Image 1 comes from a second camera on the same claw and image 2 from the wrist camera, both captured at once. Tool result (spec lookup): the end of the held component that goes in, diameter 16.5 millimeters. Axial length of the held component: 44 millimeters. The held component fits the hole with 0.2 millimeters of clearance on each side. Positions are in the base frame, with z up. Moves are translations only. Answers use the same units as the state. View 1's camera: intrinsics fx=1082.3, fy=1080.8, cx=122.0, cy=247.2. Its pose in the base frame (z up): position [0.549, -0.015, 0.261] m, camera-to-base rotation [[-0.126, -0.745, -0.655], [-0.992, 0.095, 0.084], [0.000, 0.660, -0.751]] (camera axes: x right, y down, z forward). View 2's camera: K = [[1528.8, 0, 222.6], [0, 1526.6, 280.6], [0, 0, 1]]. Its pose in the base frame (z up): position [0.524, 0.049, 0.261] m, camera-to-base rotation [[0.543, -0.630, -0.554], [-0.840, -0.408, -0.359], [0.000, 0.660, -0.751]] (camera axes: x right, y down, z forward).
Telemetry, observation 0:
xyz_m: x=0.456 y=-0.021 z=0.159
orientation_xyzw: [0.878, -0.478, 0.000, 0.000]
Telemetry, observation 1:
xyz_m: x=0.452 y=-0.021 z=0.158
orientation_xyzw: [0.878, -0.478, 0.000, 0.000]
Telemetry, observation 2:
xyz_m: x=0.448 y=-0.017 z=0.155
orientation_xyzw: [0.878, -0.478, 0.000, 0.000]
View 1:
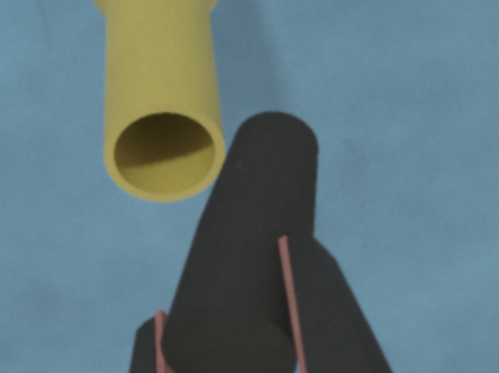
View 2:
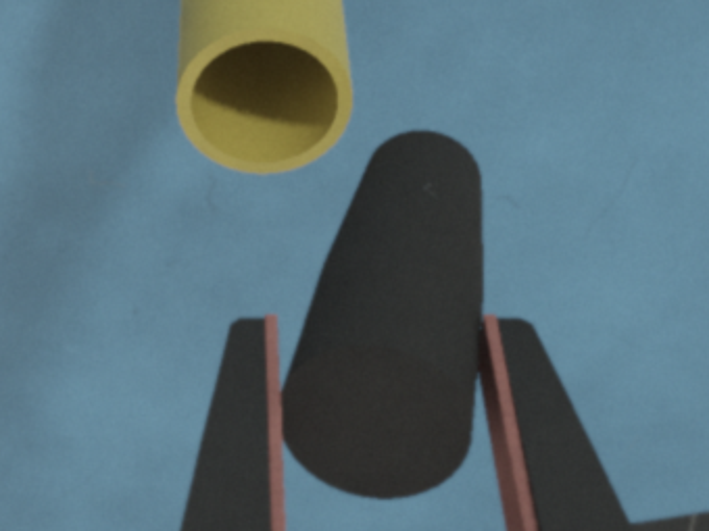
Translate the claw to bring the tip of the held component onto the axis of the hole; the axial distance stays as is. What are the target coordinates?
x=0.443 y=0.001 z=0.155
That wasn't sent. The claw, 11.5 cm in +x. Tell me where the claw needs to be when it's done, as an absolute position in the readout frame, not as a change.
x=0.563 y=-0.017 z=0.155
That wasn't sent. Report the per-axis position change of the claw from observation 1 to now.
x=-0.004 y=0.004 z=-0.003
